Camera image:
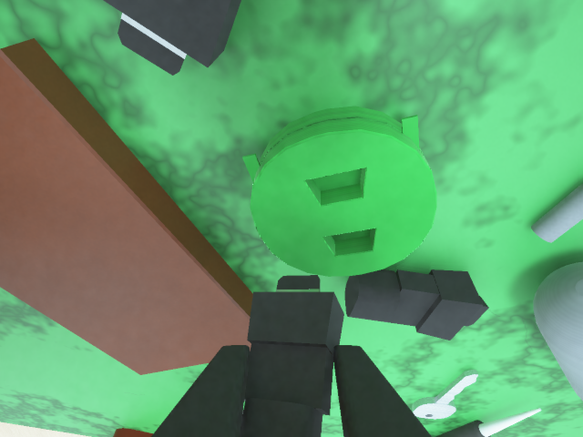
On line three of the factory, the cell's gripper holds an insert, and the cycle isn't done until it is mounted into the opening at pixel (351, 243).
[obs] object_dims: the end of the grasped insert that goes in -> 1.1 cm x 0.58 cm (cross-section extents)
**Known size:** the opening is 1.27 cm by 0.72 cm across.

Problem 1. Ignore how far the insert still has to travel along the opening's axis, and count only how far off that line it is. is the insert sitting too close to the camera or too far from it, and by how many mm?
too far from the camera, 9 mm

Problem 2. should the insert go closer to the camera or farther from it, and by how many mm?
closer to the camera, 9 mm

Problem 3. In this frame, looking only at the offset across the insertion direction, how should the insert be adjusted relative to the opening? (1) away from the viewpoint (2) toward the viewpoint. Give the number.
2

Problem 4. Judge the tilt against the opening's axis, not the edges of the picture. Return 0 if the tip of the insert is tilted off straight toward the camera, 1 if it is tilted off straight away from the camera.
0

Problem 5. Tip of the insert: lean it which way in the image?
Left

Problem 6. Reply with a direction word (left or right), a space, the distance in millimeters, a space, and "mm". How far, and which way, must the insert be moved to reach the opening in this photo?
right 12 mm
